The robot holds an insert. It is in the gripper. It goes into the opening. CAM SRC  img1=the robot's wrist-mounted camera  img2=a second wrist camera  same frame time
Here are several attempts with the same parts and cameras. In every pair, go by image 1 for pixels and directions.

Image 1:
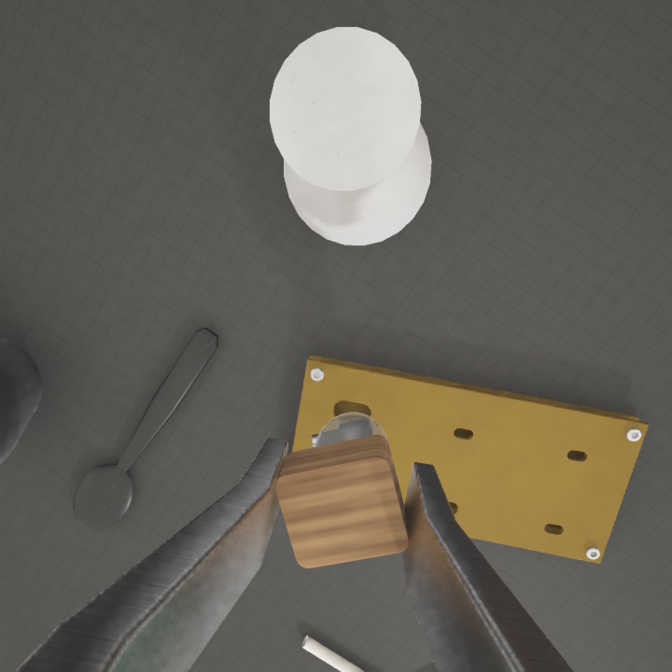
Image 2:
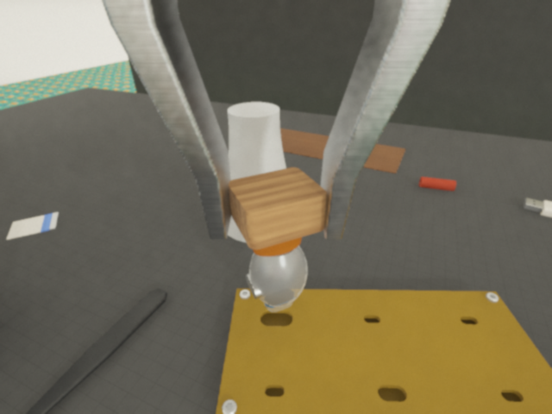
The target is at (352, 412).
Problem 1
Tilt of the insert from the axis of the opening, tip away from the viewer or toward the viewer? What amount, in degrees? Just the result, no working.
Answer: 2° away

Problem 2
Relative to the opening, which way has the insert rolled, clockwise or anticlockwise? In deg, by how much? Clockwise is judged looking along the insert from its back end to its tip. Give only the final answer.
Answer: 25° anticlockwise
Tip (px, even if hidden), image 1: (354, 426)
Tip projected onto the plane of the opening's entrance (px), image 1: (355, 415)
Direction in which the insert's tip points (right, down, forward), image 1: [0.09, -0.17, 0.98]

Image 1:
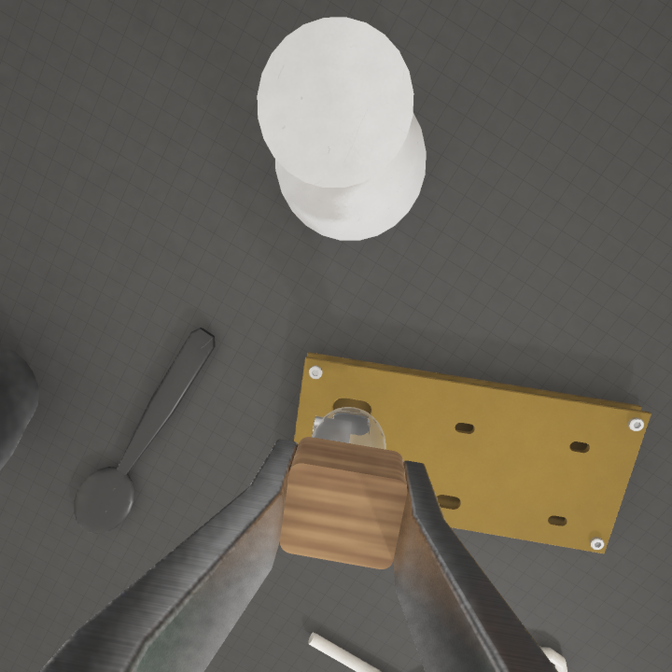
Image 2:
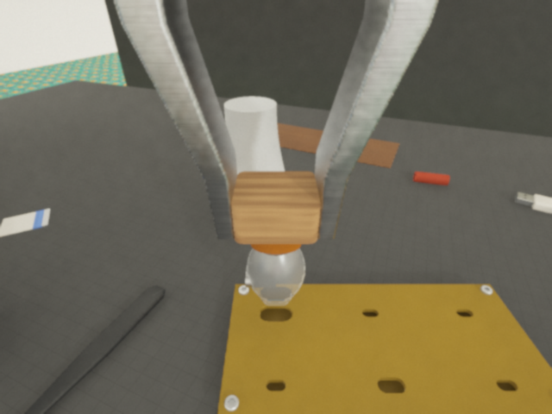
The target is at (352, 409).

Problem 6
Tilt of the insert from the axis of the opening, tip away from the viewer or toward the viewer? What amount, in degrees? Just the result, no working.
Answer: 0°

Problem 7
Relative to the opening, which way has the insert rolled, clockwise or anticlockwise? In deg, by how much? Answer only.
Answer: 0°
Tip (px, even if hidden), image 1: (351, 418)
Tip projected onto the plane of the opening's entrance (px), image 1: (352, 409)
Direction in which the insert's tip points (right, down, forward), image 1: [0.07, -0.23, 0.97]

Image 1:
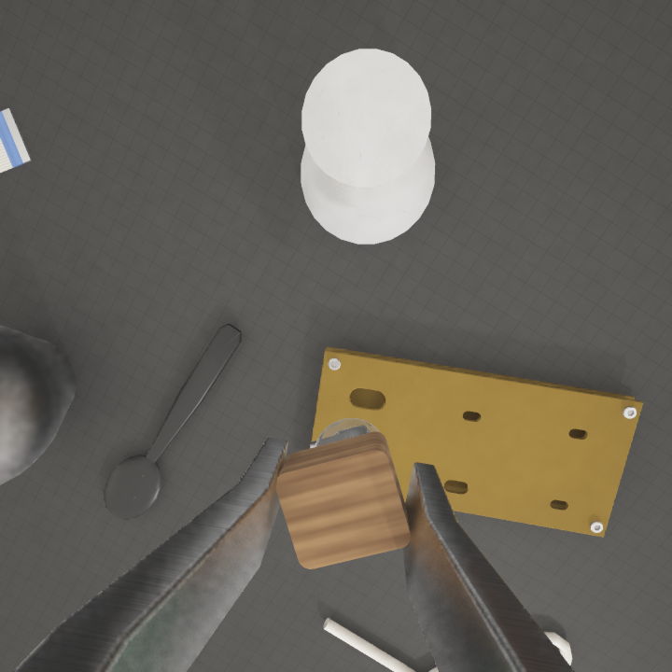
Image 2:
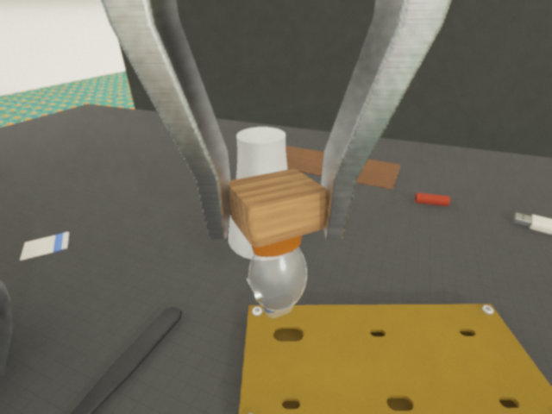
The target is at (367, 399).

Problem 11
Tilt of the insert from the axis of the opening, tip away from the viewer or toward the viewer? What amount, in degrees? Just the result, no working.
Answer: 5° away

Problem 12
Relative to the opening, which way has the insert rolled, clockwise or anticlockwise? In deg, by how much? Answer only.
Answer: 25° anticlockwise
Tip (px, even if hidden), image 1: (352, 434)
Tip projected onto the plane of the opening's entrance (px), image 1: (354, 411)
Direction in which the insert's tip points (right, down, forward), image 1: [0.08, -0.10, 0.99]

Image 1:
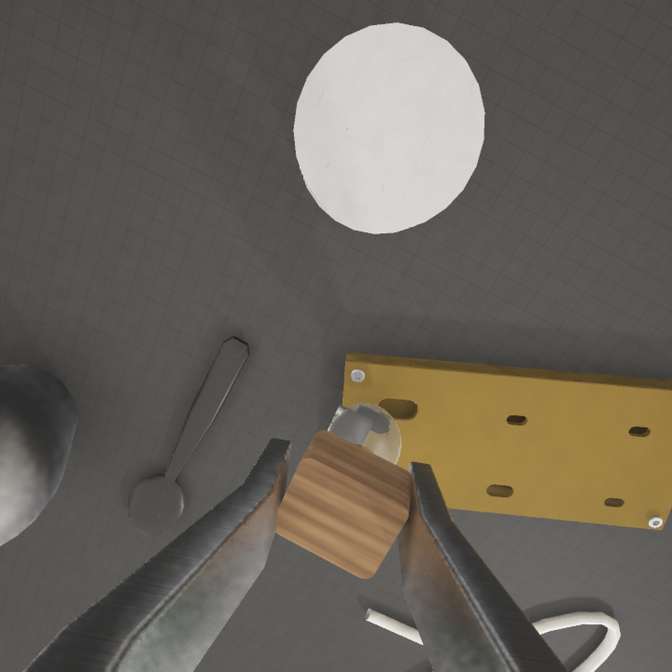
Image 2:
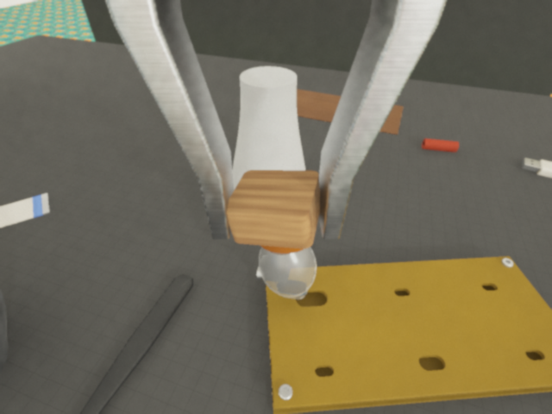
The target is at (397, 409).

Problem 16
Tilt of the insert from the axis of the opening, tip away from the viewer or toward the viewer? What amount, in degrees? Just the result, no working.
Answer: 5° away

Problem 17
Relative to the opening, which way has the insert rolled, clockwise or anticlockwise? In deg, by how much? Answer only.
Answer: 19° clockwise
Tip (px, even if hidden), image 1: (373, 414)
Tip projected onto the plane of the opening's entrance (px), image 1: (373, 407)
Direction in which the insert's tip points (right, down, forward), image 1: [0.23, -0.28, 0.93]

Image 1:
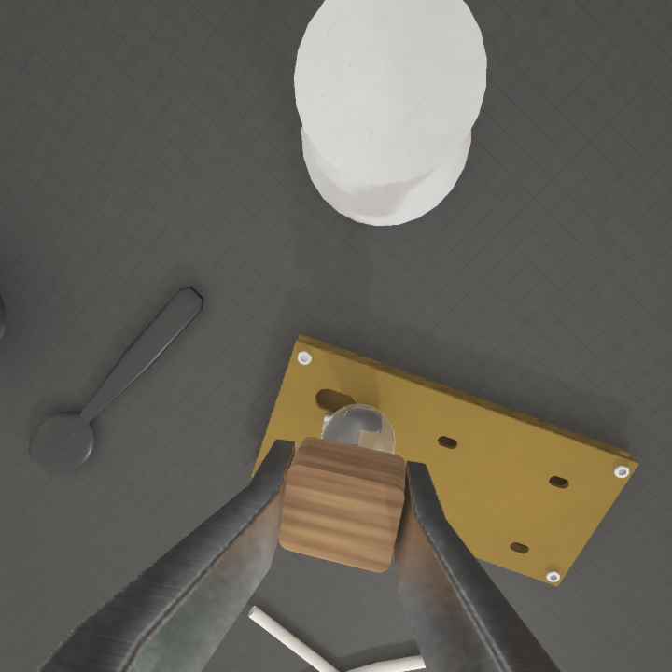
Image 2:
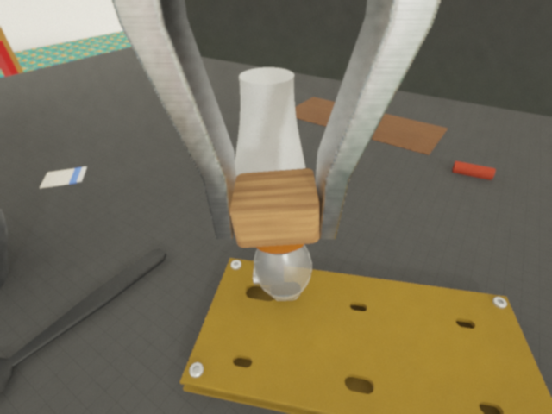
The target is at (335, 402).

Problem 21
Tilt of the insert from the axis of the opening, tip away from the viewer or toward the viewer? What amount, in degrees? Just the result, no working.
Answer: 1° away

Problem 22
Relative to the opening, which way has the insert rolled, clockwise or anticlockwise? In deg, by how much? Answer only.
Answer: 11° anticlockwise
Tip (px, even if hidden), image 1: (364, 414)
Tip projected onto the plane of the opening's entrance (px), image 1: (364, 413)
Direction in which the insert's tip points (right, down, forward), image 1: [0.17, -0.27, 0.95]
